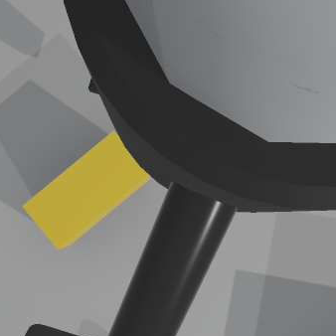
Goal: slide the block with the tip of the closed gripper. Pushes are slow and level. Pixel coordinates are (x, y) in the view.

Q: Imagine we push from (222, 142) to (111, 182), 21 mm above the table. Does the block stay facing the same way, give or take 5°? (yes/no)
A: yes
